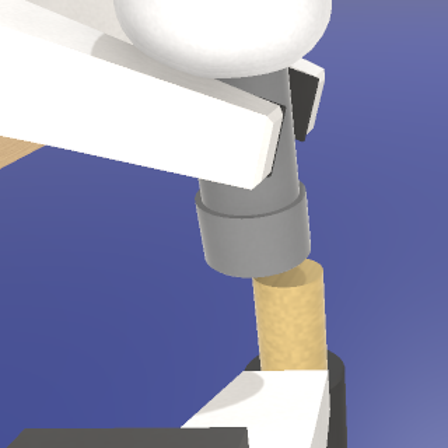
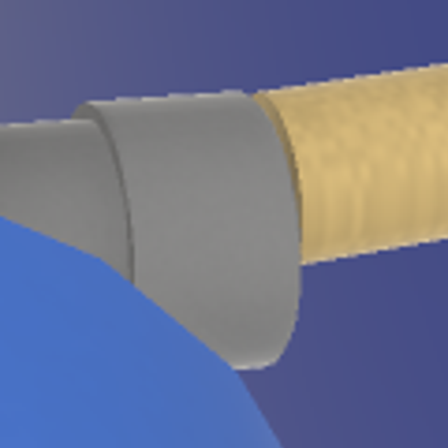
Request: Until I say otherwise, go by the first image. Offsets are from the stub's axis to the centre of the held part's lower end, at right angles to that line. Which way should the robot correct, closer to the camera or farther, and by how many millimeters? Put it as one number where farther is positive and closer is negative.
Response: -2.1 mm
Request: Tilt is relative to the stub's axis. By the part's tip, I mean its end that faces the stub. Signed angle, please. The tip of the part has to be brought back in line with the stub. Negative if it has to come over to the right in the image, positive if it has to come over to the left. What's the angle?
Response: 2°
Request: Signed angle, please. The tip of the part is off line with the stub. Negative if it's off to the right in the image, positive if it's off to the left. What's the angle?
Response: -2°
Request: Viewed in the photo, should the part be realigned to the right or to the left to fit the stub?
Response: Right
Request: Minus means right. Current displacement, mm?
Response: 5.5 mm
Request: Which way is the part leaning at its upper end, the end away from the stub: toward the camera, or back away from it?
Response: Toward the camera
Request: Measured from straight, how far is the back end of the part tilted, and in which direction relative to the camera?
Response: 5°, toward the camera
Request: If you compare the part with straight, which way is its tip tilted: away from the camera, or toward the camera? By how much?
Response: Away from the camera, 5 degrees
